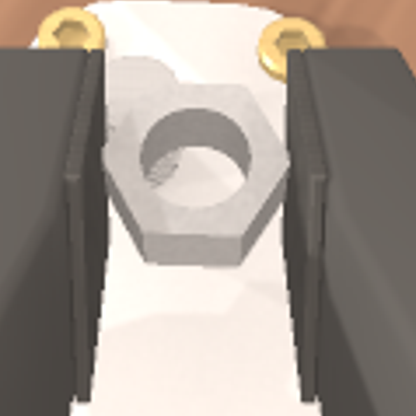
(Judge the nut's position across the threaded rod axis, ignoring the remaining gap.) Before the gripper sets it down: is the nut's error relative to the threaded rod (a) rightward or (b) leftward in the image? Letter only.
a

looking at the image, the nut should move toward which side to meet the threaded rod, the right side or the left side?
the left side

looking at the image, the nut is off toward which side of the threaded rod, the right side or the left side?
the right side

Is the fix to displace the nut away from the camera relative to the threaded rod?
Yes

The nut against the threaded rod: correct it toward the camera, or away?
away
